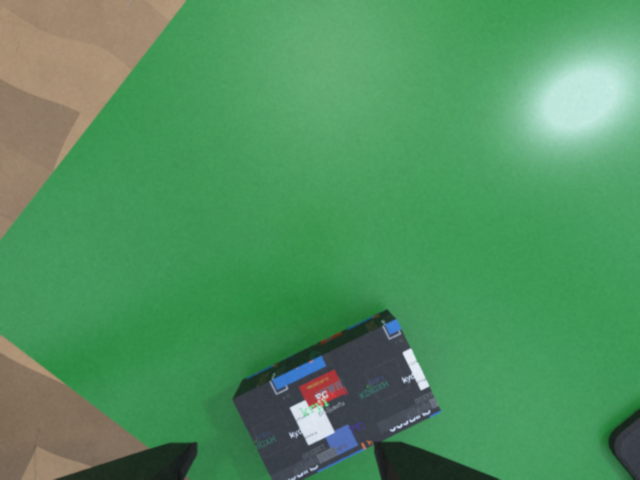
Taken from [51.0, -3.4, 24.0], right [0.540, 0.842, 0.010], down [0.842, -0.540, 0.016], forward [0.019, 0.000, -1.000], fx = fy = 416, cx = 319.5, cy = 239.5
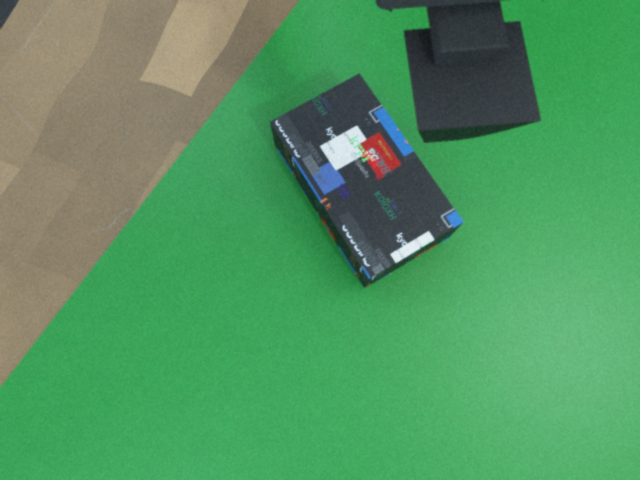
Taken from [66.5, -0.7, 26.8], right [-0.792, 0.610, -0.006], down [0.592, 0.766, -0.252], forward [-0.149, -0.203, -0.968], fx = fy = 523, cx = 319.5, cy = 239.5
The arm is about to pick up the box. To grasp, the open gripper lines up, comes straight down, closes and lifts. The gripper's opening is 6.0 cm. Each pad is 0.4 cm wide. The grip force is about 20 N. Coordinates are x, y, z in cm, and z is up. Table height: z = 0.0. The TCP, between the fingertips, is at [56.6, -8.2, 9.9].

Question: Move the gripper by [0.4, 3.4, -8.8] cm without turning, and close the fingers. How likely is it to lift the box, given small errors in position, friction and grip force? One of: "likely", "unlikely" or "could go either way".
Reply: unlikely
